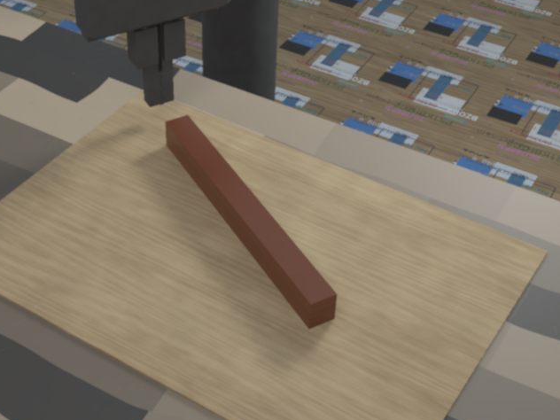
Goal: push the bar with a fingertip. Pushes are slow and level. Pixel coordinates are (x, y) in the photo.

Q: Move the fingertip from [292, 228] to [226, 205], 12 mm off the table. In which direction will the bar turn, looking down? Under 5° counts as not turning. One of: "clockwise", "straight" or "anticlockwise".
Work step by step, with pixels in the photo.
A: In the photo, it goes mostly left.
The center of mass is at [242, 211].
The push's line passes through the center of mass.
Pushing left, through the center of mass, slides it with almost no turn.
Answer: straight
